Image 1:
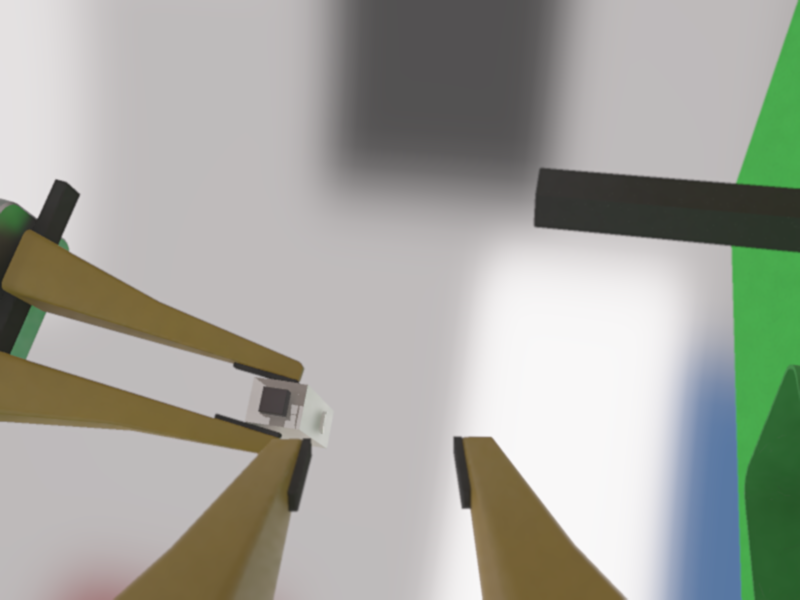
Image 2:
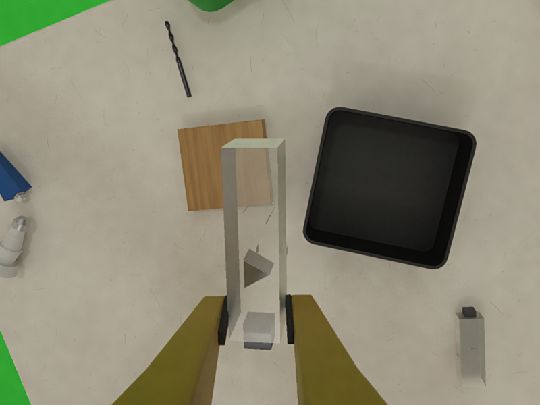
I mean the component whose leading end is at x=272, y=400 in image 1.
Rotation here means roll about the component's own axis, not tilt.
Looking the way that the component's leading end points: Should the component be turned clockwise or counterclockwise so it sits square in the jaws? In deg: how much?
counterclockwise, 8 degrees
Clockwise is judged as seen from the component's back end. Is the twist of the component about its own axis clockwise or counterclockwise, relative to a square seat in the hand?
clockwise
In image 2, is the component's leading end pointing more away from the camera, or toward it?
away
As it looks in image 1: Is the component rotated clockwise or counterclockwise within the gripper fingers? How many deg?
counterclockwise, 8 degrees
